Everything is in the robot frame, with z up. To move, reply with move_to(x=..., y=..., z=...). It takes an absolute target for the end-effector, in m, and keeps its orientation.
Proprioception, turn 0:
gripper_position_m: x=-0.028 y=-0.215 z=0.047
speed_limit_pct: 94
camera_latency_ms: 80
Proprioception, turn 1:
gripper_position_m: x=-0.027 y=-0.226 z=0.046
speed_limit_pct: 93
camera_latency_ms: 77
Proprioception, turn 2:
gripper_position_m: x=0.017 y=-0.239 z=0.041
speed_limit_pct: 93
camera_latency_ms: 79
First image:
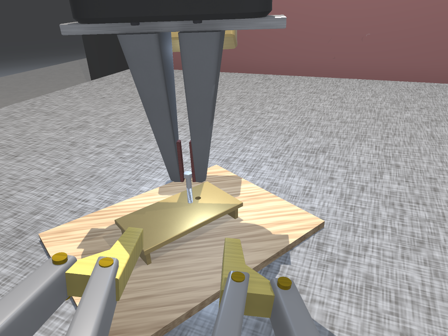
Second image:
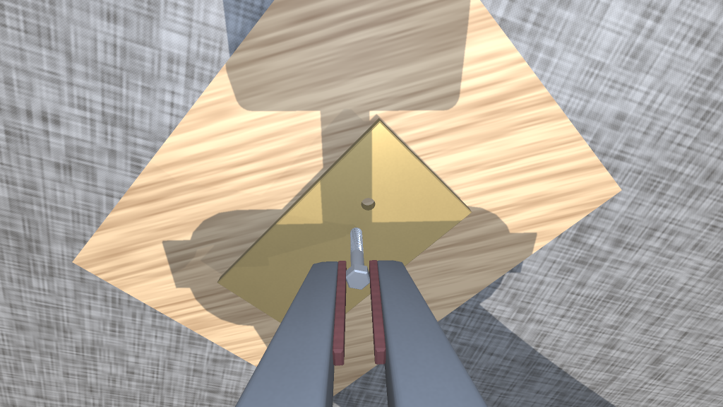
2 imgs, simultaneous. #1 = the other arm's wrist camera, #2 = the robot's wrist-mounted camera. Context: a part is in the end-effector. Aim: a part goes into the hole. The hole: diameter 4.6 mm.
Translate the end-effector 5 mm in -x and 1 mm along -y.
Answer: move_to(x=0.012, y=-0.240, z=0.041)
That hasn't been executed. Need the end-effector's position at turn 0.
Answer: x=-0.028 y=-0.215 z=0.047
